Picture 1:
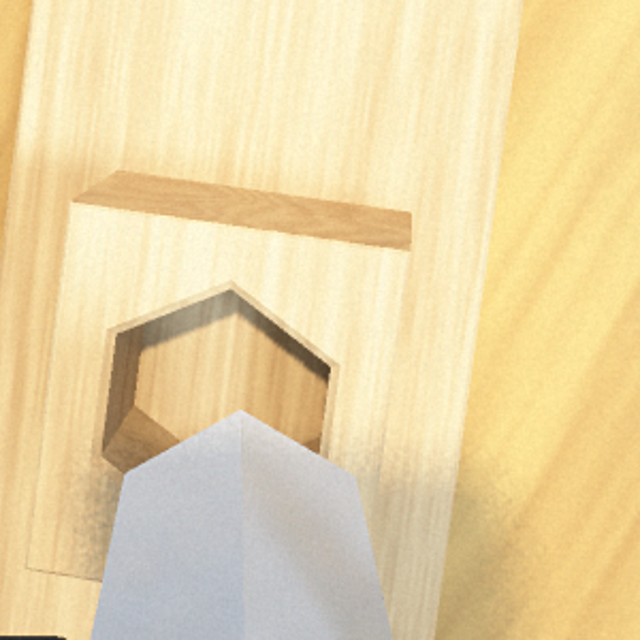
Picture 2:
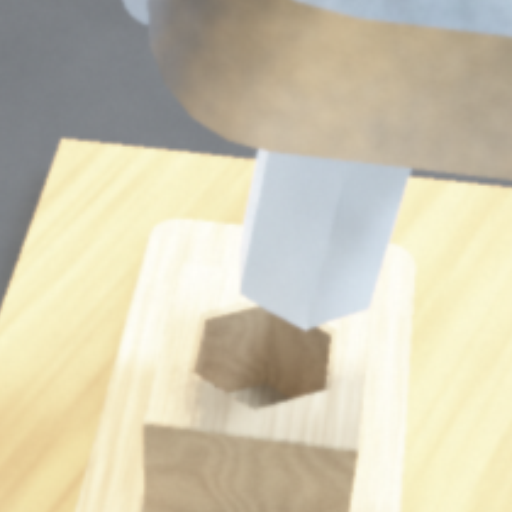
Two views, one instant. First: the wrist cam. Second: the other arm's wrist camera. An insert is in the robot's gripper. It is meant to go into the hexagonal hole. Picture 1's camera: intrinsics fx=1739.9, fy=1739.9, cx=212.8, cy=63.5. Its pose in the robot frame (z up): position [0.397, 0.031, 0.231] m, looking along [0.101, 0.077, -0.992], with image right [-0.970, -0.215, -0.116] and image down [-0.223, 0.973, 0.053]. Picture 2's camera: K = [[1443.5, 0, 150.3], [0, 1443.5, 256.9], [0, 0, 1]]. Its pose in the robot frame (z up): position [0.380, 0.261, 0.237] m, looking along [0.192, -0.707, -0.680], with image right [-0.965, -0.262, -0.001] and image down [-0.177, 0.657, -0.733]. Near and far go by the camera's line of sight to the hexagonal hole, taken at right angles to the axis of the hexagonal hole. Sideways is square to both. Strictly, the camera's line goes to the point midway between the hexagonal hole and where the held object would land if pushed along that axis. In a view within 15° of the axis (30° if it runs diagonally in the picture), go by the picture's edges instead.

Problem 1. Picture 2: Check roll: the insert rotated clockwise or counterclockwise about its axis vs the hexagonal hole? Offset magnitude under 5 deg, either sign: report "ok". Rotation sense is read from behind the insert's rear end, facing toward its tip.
Counterclockwise
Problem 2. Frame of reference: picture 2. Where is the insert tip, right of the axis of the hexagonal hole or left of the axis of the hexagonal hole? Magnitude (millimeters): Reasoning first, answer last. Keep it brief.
Tip at [303, 275], hexagonal hole at [264, 350]
Gap along the axis ≈ 24.1 mm
Pushed straight in, it lands at [293, 374]
Its miss has a component of 31.7 px right
Scale that way ≈ 5.61 px/mm
Offset = 31.7 / 5.61 = 5.7 mm
So: Right, 5.7 mm
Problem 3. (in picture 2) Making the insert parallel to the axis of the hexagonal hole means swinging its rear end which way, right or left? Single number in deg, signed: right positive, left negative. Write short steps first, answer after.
Tip at [303, 275]
20 mm back along its center line: [325, 185]
If it were straight, that would be at [312, 183]
The difference has a component of 13.5 px right
At about 6.42 px/mm, that's 13.5 / 6.42 = 2.1 mm
Its rear end leans asin(2.1 / 20) = 6° that way, so its tip points left
So: -6
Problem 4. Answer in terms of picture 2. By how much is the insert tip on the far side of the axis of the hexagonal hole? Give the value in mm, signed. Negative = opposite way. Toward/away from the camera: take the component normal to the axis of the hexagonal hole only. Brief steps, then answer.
Picture 2: tip at [303, 275], hexagonal hole at [264, 350]
Picture 1: tip at [239, 540], hexagonal hole at [213, 414]
Let g be the gap along the axis, d the offset away from picture 2's camera, and s the offset to the right in picture 2
s ≈ 5.7 mm
In picture 2 it looks 12.8 mm out along the axis: 0.69 g + 0.72 d - 0.01 s = 12.8
In picture 1 it looks 9.5 mm out along the axis: 0.27 g - 0.91 d - 0.32 s = 9.5
Solving: g = 24.1 mm, d = -5.3 mm
So: -5.3
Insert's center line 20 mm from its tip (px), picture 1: [240, 622]
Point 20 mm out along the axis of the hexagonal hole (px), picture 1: [189, 466]
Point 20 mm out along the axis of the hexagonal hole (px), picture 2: [270, 269]
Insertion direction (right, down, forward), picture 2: [0.00, 0.73, 0.68]
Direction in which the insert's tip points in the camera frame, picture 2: [-0.10, 0.72, 0.69]
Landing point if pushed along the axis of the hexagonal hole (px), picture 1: [261, 467]
